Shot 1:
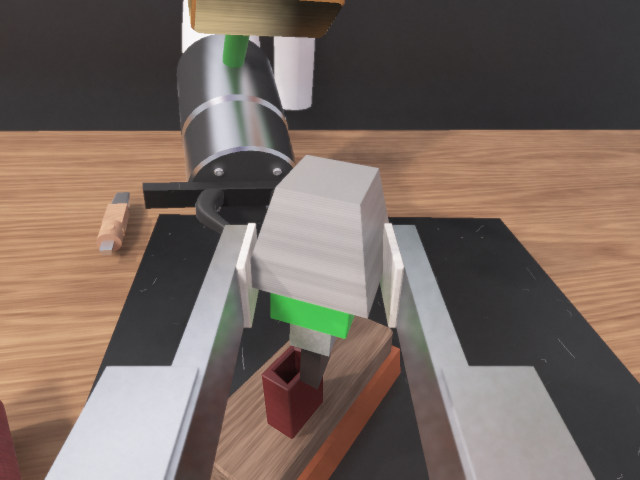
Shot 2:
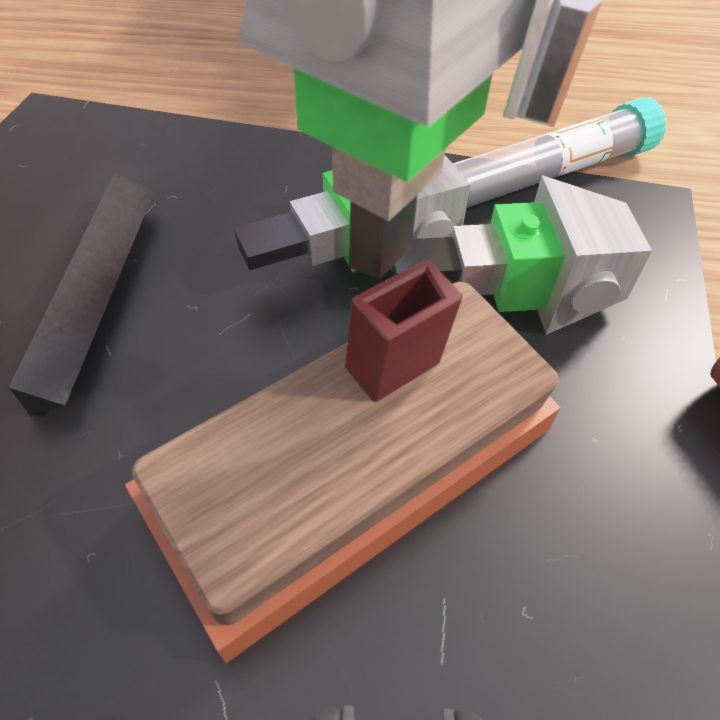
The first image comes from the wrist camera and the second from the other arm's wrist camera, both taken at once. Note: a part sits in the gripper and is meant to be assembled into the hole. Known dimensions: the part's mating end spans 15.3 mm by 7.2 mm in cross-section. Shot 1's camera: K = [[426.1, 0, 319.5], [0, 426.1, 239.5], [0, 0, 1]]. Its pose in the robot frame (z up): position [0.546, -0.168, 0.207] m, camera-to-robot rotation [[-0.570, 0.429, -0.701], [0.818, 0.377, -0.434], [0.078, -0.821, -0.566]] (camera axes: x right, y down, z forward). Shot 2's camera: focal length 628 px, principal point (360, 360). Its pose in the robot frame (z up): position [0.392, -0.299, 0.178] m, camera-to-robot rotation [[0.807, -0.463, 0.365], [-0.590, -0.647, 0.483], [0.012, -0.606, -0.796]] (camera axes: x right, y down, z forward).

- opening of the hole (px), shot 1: (292, 363)
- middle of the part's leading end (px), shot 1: (314, 370)
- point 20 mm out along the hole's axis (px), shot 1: (290, 323)
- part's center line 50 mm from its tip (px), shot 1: (323, 261)
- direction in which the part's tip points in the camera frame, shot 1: [-0.06, 0.83, 0.56]
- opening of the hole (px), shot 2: (408, 296)
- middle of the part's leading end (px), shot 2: (382, 257)
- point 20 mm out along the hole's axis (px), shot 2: (423, 233)
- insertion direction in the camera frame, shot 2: [-0.08, 0.53, 0.84]
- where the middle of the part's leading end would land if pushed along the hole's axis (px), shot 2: (381, 265)
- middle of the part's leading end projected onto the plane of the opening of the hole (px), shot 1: (314, 376)
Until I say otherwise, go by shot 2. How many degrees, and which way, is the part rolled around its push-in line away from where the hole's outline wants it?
17° counterclockwise.
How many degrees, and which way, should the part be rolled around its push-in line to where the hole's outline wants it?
17° clockwise.
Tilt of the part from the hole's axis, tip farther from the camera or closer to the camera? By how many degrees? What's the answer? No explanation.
closer, 4 degrees
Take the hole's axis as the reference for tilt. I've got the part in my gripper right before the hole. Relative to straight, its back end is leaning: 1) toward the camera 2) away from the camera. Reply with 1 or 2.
2
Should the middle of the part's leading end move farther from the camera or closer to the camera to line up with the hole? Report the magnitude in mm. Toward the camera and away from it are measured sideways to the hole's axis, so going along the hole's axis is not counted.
closer, 7.6 mm
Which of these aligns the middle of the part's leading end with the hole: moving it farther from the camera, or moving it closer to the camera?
closer
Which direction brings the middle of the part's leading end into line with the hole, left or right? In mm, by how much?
right, 7.3 mm
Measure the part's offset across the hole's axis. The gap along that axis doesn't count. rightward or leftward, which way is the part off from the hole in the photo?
leftward
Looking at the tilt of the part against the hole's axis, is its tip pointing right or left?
right
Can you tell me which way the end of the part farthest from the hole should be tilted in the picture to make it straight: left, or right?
Right
